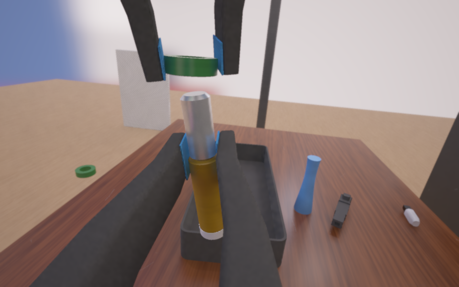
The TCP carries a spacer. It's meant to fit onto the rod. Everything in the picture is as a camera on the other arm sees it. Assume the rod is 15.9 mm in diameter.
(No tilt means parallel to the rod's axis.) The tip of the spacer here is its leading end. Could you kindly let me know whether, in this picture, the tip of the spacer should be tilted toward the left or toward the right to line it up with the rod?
The tip should be tilted toward the right.

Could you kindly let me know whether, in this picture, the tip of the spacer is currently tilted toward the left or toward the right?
The tip is tilted toward the left.

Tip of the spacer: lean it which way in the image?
Right

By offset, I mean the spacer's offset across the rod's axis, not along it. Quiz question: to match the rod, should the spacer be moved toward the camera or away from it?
Toward it

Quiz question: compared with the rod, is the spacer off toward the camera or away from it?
Away from it
